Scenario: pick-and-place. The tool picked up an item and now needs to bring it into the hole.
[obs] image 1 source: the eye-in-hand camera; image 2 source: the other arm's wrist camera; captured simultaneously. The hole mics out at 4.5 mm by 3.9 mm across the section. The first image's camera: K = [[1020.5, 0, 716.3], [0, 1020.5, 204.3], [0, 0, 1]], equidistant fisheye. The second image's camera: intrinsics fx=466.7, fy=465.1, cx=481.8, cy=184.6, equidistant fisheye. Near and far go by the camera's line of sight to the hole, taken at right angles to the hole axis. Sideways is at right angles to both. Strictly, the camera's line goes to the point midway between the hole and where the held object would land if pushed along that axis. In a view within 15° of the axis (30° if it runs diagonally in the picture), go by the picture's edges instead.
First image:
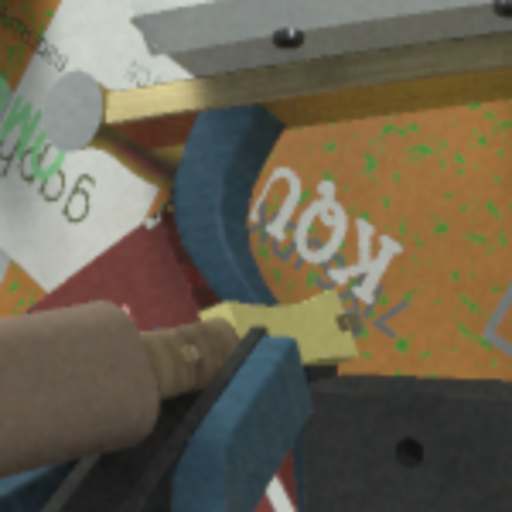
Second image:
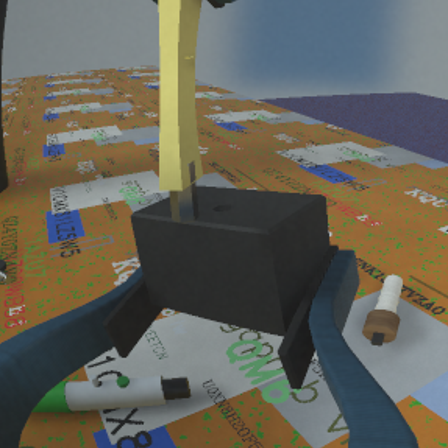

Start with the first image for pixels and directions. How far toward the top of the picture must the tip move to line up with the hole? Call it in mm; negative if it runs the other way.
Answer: -18

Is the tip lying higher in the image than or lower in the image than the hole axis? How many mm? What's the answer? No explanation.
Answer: 18 mm higher

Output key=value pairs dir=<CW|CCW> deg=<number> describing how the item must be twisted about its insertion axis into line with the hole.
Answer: dir=CW deg=21

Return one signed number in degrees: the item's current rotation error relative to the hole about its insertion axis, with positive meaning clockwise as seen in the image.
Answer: -21

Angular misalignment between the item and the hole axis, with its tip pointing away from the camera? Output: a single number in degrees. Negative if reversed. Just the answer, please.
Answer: -3

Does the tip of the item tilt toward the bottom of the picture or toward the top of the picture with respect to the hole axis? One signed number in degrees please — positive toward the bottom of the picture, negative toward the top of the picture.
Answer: -1
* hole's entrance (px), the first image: (409, 453)
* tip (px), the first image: (350, 323)
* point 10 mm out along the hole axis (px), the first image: (387, 466)
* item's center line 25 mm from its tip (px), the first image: (265, 341)
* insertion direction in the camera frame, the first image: [-0.02, 0.06, 1.00]
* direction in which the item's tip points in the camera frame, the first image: [0.02, 0.03, 1.00]
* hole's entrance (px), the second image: (223, 208)
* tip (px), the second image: (185, 219)
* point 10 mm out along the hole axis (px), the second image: (217, 154)
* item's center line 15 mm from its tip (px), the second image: (178, 115)
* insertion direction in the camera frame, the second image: [-0.02, 0.96, 0.26]
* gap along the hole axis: 4 mm
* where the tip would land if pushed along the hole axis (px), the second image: (190, 246)
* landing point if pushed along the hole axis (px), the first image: (360, 322)
